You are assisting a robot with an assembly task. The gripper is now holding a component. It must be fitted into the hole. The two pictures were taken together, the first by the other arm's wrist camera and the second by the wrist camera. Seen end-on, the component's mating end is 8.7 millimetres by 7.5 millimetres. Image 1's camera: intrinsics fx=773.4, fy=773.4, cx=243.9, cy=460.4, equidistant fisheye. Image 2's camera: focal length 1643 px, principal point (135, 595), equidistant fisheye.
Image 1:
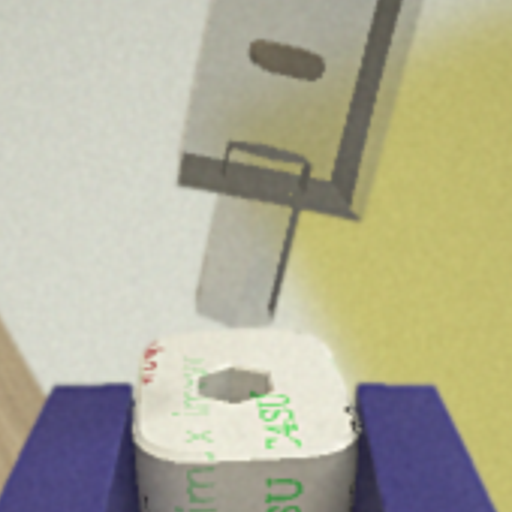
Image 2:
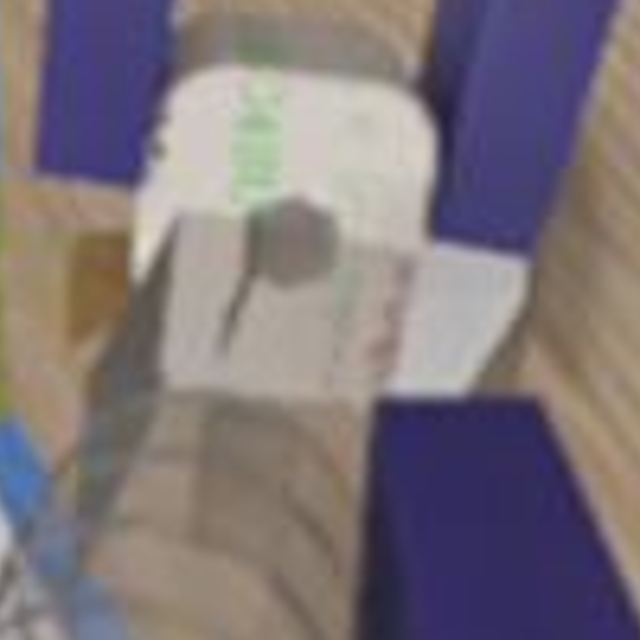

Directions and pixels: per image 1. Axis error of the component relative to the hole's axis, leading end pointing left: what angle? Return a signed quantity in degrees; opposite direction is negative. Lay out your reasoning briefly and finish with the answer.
Leading end at (232, 312)
20 mm back along its center line: (278, 116)
If it were straight, that would be at (229, 111)
The difference has a component of 48.2 px right
At about 11.1 px/mm, that's 48.2 / 11.1 = 4.3 mm
Its back end leans asin(4.3 / 20) = 12° that way, so its leading end points left
Answer: 12
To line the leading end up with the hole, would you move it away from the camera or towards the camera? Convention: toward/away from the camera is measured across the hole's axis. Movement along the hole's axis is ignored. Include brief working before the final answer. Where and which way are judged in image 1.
Image 1: leading end at (232, 312), hole at (233, 382)
Image 2: leading end at (309, 259), hole at (292, 245)
Let g be the gap along the axis, d the offset away from image 1's camera, and s the offset to the right in image 1
s ≈ 0.0 mm
In image 1 it looks 6.9 mm out along the axis: 0.89 g + 0.46 d = 6.9
In image 2 it looks 1.3 mm out along the axis: 0.42 g + 0.85 d - 0.31 s = 1.3
Solving: g = 9.4 mm, d = -3.1 mm
Answer: away
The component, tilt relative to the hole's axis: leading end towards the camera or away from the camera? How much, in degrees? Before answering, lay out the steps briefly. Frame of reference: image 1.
If it were straight, the component would be seen about 68° from end-on
It's seen about 69° from end-on
Its back end leans 69 - 68 = 1° away from the camera, so its leading end points towards the camera
Answer: towards, 1°
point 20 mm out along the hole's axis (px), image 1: (230, 202)
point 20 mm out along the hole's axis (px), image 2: (312, 364)
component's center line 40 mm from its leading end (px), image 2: (208, 550)
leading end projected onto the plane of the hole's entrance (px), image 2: (300, 209)
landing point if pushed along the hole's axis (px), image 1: (233, 396)
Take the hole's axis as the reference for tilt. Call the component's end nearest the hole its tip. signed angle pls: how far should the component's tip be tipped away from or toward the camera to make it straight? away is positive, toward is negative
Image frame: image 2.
-4°
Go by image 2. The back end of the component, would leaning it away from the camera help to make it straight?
Yes
